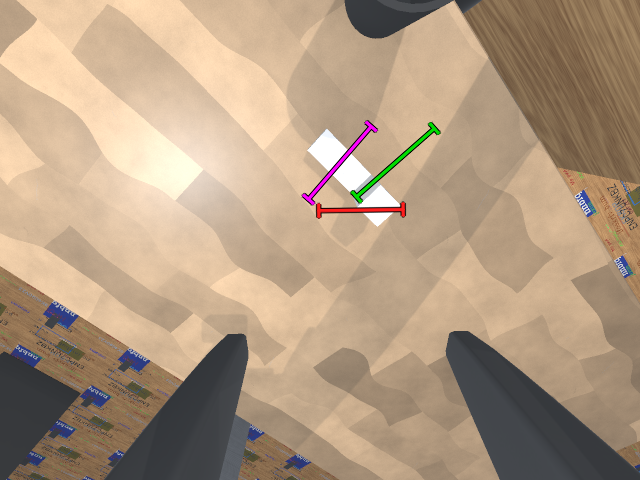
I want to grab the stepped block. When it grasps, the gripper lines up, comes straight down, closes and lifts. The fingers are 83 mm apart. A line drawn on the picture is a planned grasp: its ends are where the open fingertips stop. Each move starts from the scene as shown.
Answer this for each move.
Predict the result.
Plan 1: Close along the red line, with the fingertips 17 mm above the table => It slips out as the fingers close.
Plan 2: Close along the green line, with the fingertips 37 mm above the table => A finger hits the stepped block on the way in.
